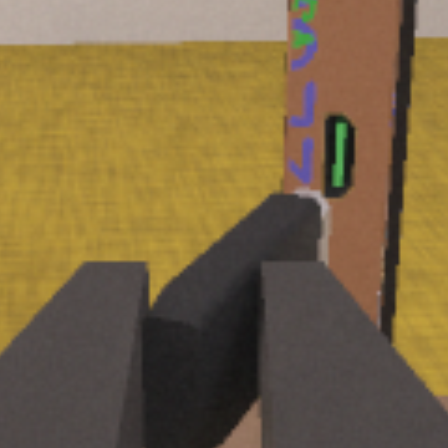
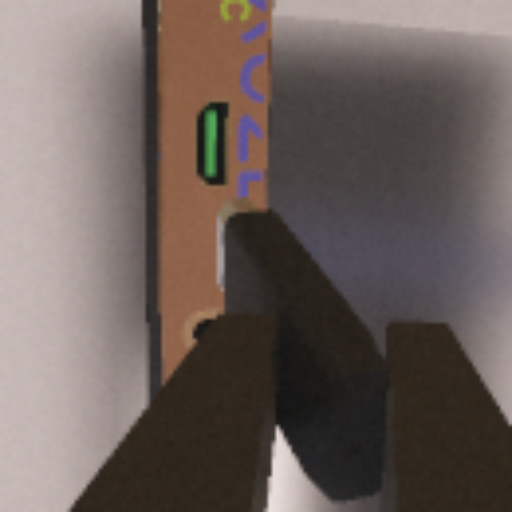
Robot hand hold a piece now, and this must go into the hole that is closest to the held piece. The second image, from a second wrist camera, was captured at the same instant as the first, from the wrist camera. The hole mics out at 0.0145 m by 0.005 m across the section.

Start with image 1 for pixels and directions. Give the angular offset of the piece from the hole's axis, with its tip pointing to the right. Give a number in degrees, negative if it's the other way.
11
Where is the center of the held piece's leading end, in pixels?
(313, 238)
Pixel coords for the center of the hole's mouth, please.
(339, 156)
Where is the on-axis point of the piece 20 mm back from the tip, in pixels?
(264, 291)
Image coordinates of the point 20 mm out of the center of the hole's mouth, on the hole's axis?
(328, 194)
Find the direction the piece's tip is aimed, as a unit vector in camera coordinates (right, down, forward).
[0.37, -0.34, 0.87]
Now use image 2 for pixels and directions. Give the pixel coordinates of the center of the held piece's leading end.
(231, 244)
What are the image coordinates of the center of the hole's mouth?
(211, 144)
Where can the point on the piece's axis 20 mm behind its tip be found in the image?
(276, 312)
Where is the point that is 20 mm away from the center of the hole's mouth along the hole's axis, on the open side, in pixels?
(220, 190)
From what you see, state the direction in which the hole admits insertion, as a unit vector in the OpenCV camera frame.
[-0.17, -0.41, 0.89]
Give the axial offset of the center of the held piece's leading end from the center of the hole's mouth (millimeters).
39.4
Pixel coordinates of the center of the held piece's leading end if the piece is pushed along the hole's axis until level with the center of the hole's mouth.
(212, 145)
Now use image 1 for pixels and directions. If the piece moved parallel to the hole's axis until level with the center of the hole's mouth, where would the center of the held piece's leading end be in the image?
(338, 156)
